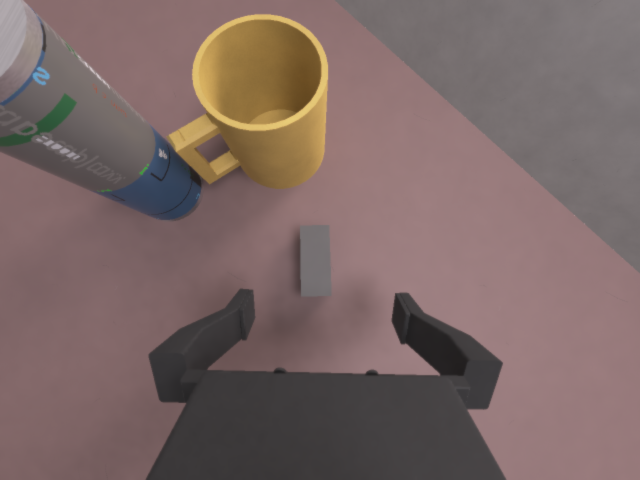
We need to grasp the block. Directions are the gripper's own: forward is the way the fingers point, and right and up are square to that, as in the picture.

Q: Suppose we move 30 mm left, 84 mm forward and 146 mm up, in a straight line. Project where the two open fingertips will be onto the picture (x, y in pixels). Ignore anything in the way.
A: [229, 61] and [344, 65]

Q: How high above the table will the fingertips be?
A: 46 mm

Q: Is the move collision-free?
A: No.
